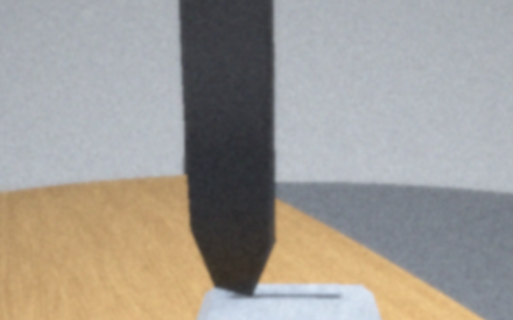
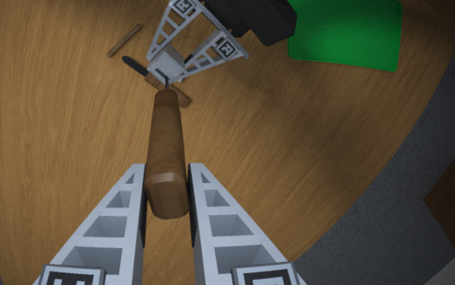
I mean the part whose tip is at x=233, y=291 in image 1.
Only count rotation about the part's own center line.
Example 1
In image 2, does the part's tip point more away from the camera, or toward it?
away
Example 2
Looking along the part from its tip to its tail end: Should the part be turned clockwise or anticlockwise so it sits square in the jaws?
anticlockwise
